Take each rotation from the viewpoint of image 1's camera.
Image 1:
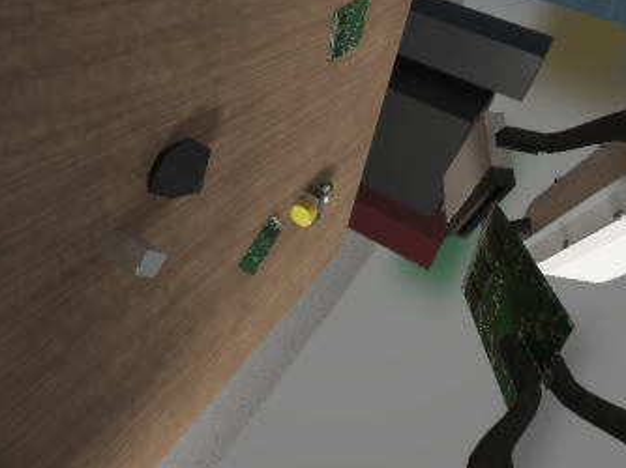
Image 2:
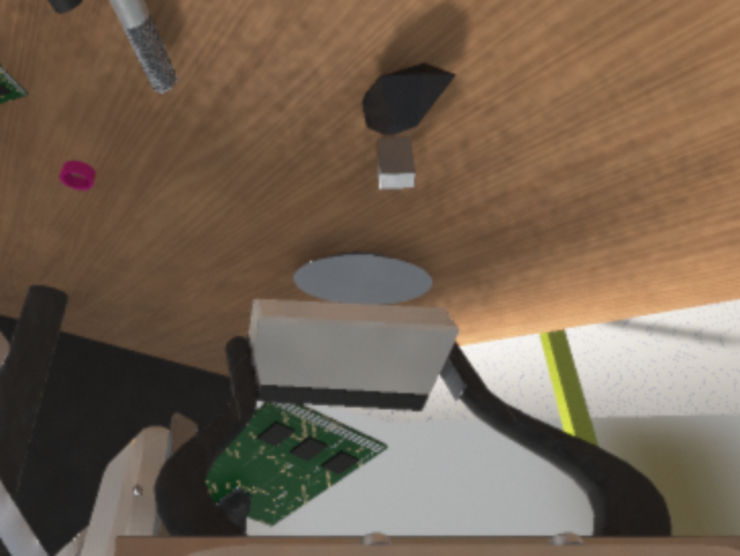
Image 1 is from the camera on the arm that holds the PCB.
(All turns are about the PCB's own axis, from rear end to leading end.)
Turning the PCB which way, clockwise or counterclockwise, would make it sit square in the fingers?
Counterclockwise
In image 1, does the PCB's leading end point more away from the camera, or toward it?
Away
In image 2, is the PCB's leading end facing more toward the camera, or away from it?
Toward
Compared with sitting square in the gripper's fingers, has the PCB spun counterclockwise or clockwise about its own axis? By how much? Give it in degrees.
9° clockwise
